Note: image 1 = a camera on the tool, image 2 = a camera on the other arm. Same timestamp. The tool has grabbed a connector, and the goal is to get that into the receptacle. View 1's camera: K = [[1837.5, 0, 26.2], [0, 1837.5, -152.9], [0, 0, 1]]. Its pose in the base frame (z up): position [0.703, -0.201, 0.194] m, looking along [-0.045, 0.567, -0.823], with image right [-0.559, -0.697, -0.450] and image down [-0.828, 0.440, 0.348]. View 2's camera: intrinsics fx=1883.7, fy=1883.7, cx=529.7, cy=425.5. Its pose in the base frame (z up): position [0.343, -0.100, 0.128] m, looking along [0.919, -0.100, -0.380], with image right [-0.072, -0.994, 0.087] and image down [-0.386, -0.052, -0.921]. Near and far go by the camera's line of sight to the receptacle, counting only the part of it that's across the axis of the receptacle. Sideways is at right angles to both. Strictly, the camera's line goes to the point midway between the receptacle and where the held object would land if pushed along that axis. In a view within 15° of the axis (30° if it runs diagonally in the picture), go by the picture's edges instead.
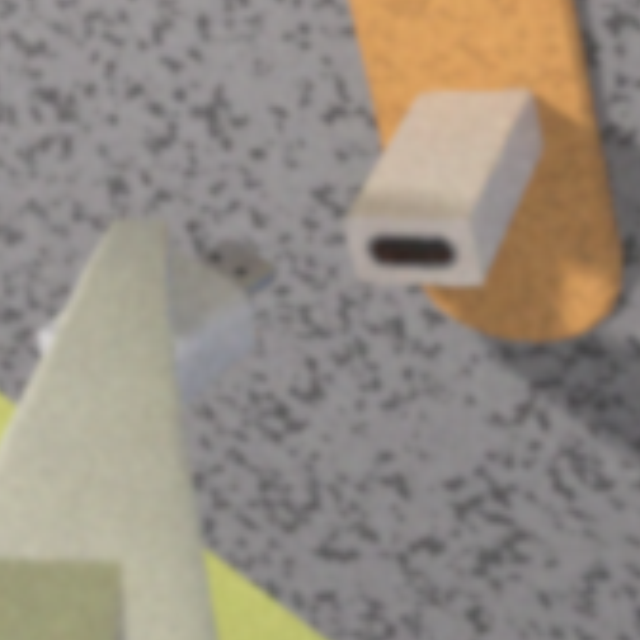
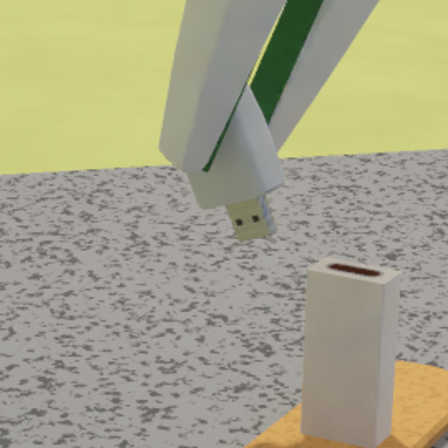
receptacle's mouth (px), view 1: [412, 251]
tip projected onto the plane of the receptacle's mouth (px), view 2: [258, 251]
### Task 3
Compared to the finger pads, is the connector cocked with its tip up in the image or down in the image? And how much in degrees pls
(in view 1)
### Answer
12 degrees up
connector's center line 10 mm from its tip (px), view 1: [186, 307]
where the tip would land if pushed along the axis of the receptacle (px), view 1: [258, 245]
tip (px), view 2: [258, 237]
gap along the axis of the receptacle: 2.5 mm
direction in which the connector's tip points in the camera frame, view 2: [0.31, 0.91, 0.28]
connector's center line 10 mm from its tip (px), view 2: [237, 179]
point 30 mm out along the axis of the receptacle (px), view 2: [364, 88]
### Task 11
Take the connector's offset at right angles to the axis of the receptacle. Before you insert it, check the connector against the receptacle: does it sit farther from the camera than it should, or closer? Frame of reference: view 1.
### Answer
Farther
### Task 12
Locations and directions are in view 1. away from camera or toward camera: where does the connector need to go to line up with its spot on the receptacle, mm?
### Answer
toward camera, 10.3 mm
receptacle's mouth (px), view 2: [354, 270]
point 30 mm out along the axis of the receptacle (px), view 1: [320, 425]
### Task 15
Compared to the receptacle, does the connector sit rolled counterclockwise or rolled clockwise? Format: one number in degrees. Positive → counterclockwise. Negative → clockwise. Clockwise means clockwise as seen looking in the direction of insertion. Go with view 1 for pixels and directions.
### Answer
-11
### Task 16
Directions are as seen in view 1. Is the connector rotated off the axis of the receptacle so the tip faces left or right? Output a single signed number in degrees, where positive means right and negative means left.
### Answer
+17
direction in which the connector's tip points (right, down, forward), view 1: [0.74, -0.39, 0.54]
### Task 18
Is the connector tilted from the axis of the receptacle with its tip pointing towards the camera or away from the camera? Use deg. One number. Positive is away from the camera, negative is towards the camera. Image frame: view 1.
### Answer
-17
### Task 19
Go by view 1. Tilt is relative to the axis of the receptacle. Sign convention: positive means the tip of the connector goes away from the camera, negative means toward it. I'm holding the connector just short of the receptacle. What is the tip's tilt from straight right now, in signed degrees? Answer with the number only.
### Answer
-17
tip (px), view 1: [250, 258]
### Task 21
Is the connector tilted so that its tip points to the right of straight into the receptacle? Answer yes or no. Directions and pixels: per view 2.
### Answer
yes
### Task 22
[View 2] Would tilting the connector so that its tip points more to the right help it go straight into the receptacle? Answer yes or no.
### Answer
no
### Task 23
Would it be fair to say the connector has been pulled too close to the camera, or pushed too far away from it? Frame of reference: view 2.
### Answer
pushed
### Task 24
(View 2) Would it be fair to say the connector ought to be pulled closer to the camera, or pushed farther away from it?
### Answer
pulled
